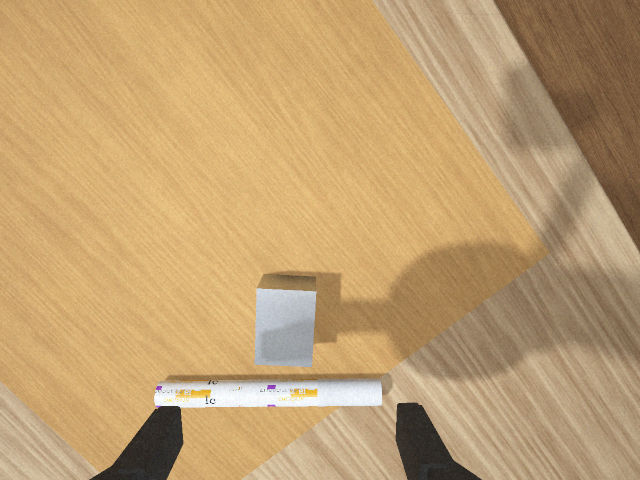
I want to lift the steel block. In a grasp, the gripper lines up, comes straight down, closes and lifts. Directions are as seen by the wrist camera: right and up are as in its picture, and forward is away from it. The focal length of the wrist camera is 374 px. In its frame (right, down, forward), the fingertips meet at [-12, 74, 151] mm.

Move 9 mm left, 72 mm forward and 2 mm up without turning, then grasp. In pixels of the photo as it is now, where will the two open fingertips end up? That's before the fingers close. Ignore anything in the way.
[211, 361] and [355, 359]

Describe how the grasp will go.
It's held firmly, and lifts cleanly.

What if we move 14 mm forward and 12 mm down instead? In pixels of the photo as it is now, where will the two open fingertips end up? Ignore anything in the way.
[194, 436] and [389, 433]

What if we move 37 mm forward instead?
[209, 388] and [381, 386]

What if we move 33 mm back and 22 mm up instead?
[143, 408] and [417, 404]

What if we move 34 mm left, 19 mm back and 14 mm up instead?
[65, 410] and [310, 407]

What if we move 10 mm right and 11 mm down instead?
[207, 451] and [420, 448]

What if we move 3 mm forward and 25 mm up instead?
[185, 360] and [394, 357]

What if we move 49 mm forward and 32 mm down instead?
[216, 439] and [377, 436]
